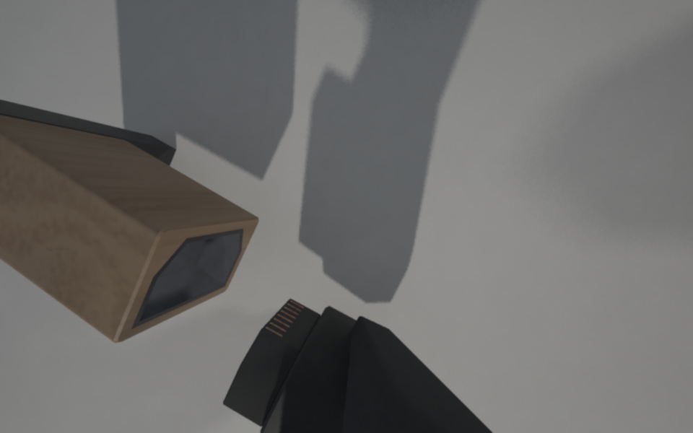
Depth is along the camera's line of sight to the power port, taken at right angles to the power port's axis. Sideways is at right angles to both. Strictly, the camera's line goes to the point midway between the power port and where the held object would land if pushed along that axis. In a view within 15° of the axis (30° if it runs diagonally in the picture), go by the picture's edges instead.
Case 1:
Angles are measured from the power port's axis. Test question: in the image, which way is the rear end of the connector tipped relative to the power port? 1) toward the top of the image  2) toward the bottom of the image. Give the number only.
1
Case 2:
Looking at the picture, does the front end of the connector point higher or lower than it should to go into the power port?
lower
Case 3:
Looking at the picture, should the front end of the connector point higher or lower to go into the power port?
higher
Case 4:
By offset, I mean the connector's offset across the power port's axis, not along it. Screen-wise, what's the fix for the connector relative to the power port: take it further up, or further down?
Take it further up on the screen.
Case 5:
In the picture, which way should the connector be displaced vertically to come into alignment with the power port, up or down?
Up
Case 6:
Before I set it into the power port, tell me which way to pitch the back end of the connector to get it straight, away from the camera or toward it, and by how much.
Toward the camera by 3°
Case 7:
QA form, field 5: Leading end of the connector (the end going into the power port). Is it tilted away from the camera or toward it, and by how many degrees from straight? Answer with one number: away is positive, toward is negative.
-3°
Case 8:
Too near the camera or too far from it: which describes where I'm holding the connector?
Too far from it.
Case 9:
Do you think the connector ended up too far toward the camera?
No
